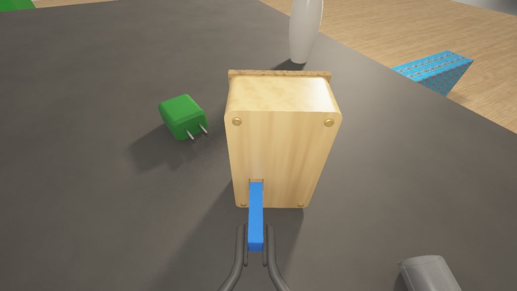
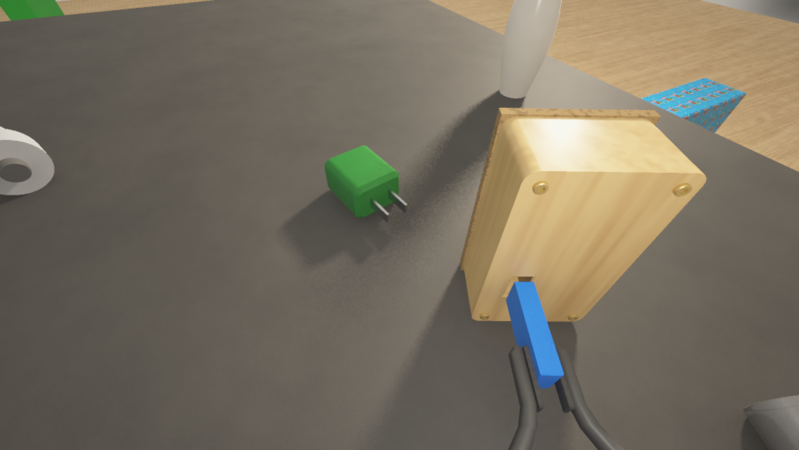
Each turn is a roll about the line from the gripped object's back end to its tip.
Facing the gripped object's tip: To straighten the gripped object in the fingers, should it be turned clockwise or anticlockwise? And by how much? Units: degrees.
0°
